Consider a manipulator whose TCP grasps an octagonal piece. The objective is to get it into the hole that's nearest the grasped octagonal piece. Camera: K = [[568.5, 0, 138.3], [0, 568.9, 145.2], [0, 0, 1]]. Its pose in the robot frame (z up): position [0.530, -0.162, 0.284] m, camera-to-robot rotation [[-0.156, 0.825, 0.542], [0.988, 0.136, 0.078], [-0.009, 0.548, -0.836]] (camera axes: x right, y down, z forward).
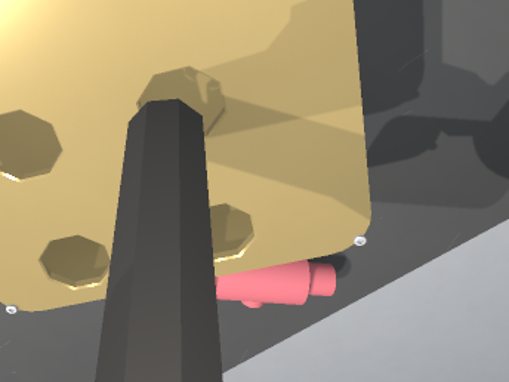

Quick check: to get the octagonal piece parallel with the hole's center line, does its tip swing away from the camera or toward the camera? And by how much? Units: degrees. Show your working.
If it were straight, the octagonal piece would be seen about 32° from end-on
It's seen about 33° from end-on
Its tail end leans 33 - 32 = 1° away from the camera, so its tip points toward the camera
So: Away, 1°

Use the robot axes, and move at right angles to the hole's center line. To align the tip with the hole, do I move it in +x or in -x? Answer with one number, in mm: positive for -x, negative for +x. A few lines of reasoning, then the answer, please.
Move right ≈ 6.0 mm, along [-0.26, 0.97, 0.00]
Move away from the camera ≈ -2.7 mm, along [0.97, 0.26, 0.00]
x: 6.0 × -0.26 + -2.7 × 0.97 = -4.2 mm
So: 4.2

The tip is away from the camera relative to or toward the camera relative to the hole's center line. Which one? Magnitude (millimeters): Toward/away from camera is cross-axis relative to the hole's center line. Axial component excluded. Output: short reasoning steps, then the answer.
Tip at (166, 131), hole at (182, 107)
Gap along the axis ≈ 10.6 mm
Pushed straight in, it lands at (165, 116)
Its miss has a component of 6.7 px away from the camera
Scale that way ≈ 2.47 px/mm
Offset = 6.7 / 2.47 = 2.7 mm
So: Away, 2.7 mm

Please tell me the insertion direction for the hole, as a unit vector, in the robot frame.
[0.00, 0.00, -1.00]

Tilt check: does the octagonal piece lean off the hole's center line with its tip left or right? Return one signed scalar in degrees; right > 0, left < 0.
3

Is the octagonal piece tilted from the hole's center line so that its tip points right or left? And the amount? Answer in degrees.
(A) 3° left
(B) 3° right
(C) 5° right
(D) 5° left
B

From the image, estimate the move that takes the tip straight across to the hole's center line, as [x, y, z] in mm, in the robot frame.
[-4.2, 5.0, 0.0]
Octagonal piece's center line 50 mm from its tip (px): (164, 233)
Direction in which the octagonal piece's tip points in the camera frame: [0.05, -0.56, 0.83]
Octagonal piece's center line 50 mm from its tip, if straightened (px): (172, 231)
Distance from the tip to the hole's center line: 6.5 mm
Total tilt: 3°
